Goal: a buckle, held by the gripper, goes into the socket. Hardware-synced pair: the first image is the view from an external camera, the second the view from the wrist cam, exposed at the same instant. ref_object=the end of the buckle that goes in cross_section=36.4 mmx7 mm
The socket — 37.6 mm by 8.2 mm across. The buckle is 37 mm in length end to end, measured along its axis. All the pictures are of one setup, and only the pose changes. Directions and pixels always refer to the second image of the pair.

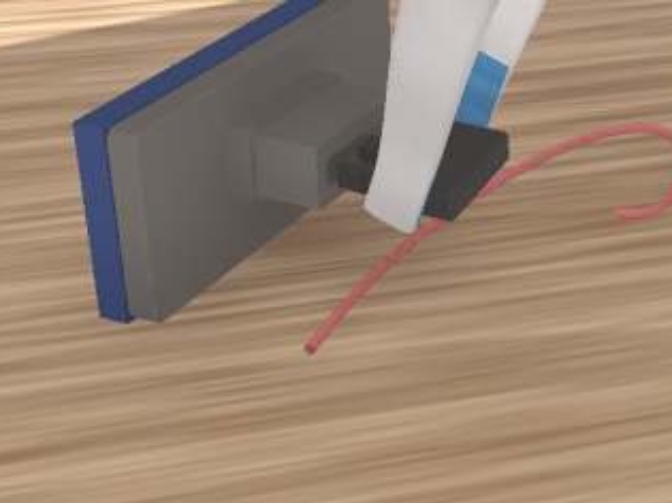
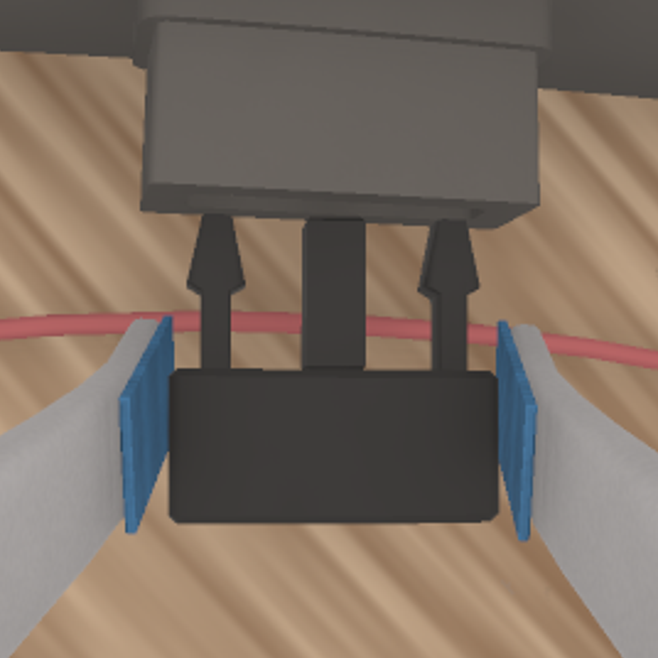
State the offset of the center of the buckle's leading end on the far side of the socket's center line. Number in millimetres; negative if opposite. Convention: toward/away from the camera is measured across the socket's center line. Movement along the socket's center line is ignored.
-0.3

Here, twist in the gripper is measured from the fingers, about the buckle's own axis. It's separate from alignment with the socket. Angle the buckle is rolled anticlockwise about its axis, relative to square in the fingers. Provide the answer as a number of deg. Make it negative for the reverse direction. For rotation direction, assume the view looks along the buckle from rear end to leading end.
-8

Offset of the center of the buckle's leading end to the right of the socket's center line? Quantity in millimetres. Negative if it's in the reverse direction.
-0.3

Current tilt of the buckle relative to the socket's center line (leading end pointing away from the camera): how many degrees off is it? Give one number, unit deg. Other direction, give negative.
-1
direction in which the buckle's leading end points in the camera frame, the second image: [0.00, -0.99, 0.16]
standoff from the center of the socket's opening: 1.8 mm

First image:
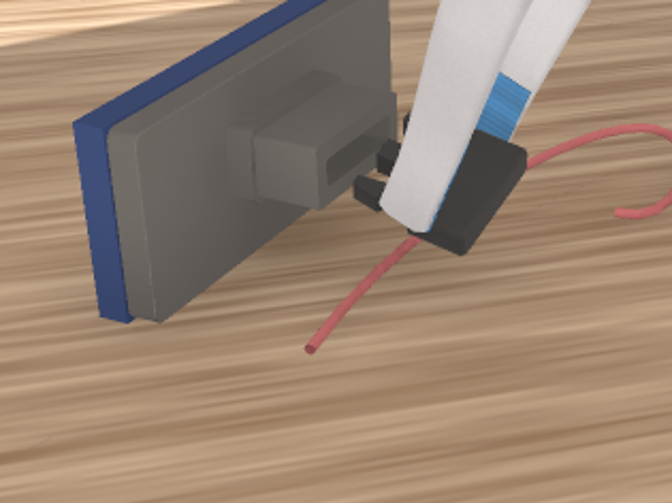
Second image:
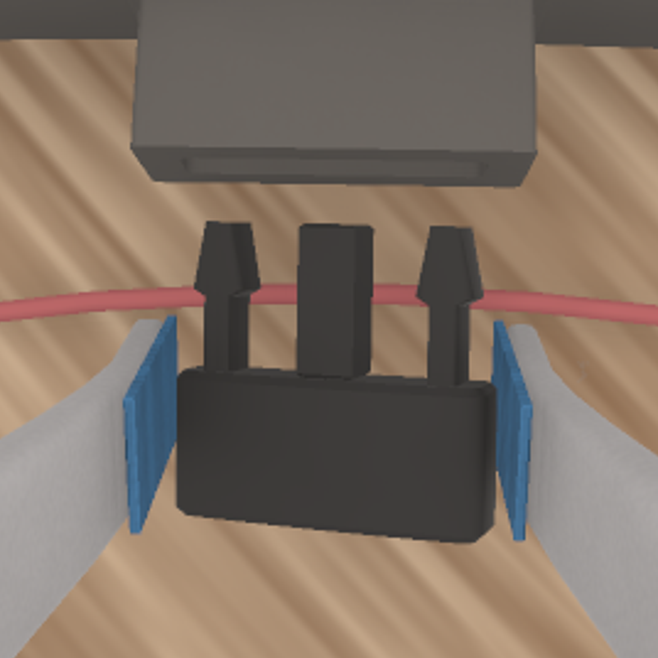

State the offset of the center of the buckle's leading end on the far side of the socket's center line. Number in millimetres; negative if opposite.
0.2

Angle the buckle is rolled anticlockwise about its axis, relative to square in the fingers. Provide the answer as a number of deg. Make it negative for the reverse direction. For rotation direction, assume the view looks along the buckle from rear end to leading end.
19

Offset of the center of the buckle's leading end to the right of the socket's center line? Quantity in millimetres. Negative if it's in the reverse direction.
0.4

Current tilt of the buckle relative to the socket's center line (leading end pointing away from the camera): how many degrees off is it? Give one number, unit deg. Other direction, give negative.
-11
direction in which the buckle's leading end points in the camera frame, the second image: [0.02, -1.00, -0.01]
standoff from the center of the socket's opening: 7.1 mm

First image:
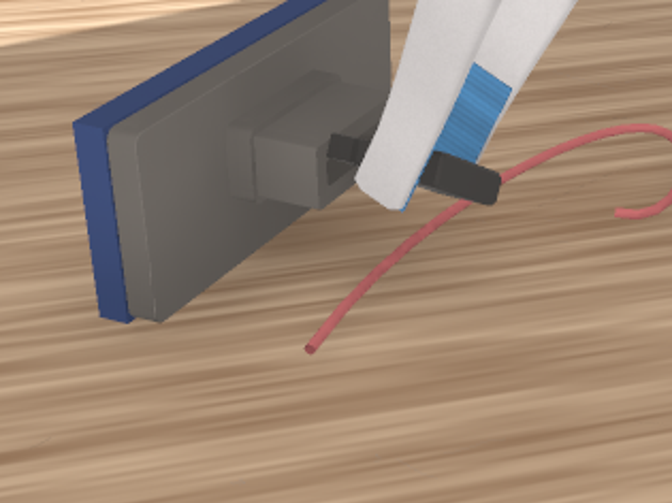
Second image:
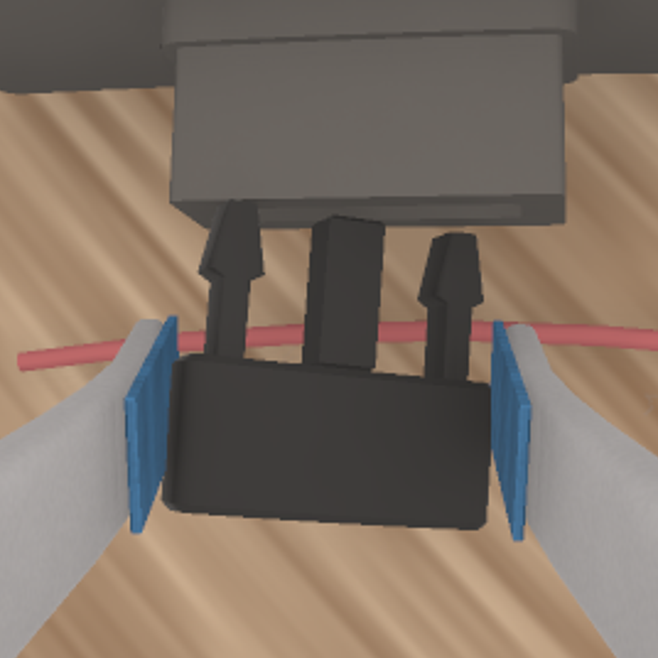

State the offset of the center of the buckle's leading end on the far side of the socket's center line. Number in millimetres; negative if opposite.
0.4

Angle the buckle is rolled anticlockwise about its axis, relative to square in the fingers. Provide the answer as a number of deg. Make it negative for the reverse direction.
-21

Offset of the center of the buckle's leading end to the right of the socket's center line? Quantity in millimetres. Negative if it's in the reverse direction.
-3.0

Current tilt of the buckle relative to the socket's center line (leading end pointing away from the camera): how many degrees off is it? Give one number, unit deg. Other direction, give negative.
0
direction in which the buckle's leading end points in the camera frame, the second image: [0.07, -0.98, 0.18]
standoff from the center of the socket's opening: 1.1 mm

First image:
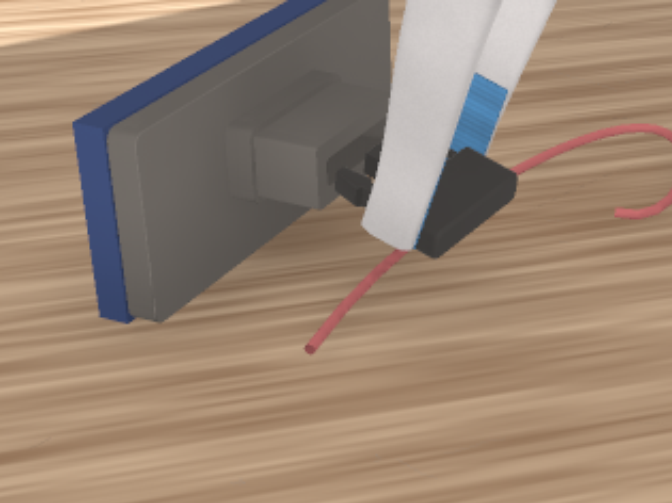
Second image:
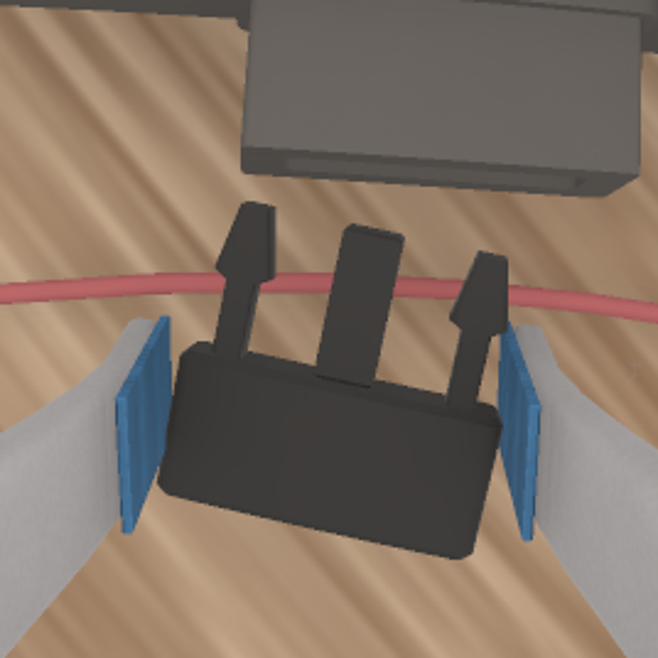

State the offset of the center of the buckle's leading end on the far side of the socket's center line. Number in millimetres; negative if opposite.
-2.9

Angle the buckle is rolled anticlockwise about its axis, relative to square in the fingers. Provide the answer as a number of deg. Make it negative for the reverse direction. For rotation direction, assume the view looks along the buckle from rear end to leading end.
4

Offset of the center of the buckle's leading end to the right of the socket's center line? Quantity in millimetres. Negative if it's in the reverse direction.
-6.9

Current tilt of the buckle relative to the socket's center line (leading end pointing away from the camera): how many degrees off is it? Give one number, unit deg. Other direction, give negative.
-13
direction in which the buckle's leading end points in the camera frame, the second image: [0.21, -0.97, -0.09]
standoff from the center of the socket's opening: 7.9 mm

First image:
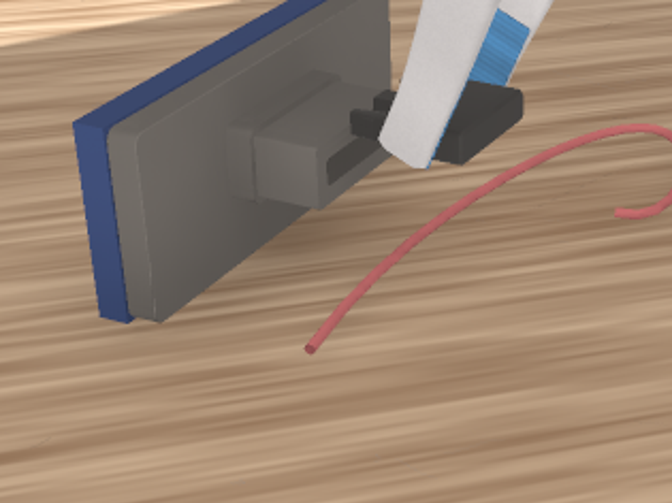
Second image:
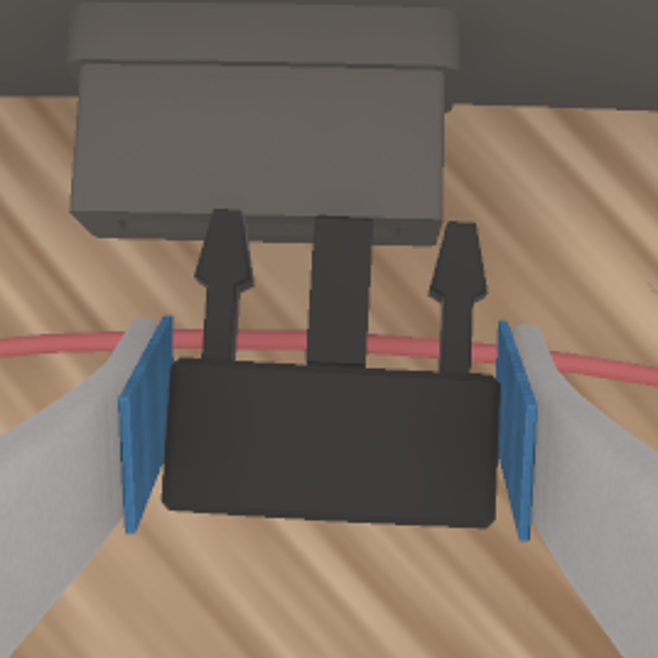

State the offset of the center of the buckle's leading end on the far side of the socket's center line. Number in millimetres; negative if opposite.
-10.4

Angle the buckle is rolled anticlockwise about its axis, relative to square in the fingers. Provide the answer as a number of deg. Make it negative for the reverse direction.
0

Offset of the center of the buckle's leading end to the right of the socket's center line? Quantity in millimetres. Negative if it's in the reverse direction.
11.1

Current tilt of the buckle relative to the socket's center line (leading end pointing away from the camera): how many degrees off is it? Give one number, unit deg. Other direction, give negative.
1
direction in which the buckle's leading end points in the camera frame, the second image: [0.05, -0.98, 0.21]
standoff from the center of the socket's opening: 0.7 mm
